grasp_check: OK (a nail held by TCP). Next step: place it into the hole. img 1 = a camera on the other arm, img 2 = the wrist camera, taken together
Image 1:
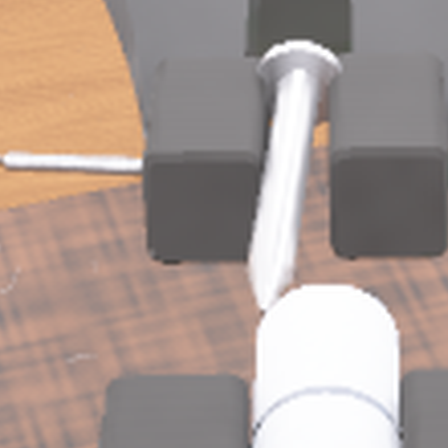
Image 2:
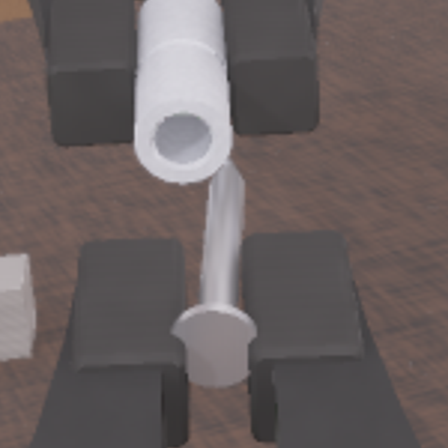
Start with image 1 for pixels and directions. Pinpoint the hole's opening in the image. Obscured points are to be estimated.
(327, 343)
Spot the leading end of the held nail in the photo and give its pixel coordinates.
(263, 312)
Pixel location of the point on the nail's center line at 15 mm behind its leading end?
(284, 181)
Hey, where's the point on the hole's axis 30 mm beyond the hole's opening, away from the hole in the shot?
(328, 110)
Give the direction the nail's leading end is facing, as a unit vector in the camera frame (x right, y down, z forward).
[-0.08, 0.56, -0.83]
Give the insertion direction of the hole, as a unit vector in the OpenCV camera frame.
[-0.01, 0.51, -0.86]
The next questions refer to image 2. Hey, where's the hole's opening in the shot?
(183, 141)
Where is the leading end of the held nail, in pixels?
(229, 161)
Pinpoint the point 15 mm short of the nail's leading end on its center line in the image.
(222, 252)
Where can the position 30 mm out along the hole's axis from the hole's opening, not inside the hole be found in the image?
(187, 351)
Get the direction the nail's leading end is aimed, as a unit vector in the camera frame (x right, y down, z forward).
[0.06, -0.45, 0.89]
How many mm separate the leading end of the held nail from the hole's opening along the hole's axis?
4 mm
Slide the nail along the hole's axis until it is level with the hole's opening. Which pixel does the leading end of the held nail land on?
(228, 139)
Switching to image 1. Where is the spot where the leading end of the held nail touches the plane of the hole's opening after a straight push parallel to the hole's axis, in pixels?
(262, 345)
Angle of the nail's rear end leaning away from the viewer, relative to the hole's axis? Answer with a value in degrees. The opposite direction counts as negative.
-3
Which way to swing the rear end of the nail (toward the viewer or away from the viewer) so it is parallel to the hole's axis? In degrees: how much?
3° away
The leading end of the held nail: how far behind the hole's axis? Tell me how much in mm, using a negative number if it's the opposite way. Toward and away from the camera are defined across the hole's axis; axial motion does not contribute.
0
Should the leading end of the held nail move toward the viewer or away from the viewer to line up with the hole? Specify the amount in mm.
0 mm
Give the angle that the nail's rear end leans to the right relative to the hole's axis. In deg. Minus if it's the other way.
4
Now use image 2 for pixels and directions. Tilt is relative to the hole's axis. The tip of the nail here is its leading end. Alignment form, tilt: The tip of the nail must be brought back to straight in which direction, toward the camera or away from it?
The tip must be brought back 3° toward the camera.
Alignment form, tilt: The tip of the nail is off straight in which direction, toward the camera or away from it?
The tip is off straight by 3° away from the camera.
